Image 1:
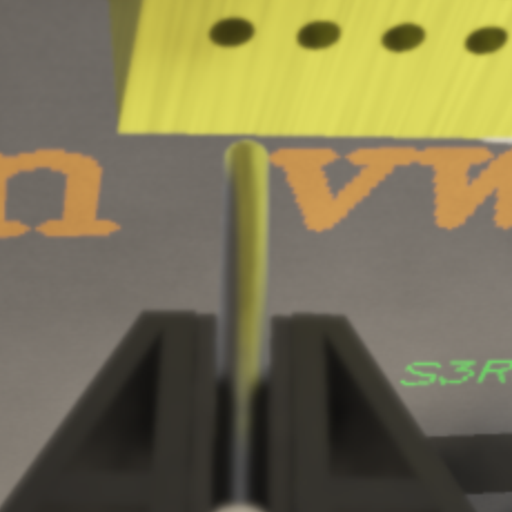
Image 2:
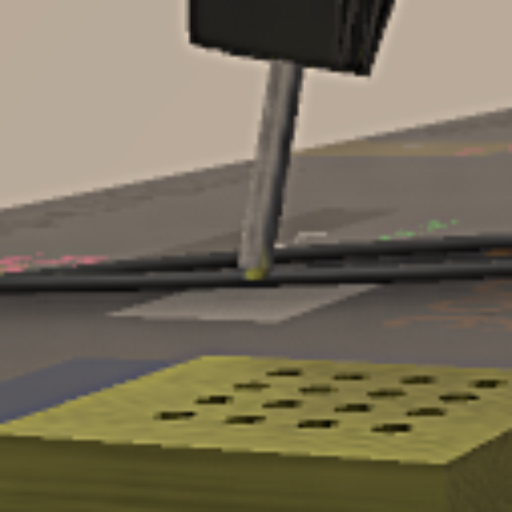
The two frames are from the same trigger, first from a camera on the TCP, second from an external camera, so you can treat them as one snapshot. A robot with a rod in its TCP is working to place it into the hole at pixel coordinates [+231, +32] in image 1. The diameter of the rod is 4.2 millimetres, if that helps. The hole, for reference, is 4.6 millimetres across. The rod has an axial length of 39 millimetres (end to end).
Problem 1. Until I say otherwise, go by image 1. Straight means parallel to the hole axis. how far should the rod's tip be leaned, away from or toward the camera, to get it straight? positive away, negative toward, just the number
-10°
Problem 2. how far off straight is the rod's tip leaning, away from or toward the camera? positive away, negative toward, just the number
+10°
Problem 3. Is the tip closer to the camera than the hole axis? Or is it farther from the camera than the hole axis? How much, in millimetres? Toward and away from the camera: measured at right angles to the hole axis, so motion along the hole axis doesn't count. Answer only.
3.5 mm farther
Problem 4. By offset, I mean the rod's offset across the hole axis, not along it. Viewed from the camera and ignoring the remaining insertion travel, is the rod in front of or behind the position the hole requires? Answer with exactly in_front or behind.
behind
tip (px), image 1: [246, 147]
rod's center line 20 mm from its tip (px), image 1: [243, 315]
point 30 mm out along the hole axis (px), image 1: [272, 302]
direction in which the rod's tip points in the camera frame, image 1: [0.01, -0.62, 0.78]
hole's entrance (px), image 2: [285, 373]
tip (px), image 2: [253, 280]
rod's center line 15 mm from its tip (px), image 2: [273, 156]
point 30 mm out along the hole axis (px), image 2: [275, 122]
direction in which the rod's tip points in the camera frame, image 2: [-0.16, 0.98, 0.08]
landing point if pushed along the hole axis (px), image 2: [257, 373]
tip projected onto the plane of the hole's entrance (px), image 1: [233, 55]
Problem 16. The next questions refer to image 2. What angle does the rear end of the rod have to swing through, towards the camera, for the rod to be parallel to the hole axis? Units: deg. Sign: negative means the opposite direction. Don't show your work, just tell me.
4
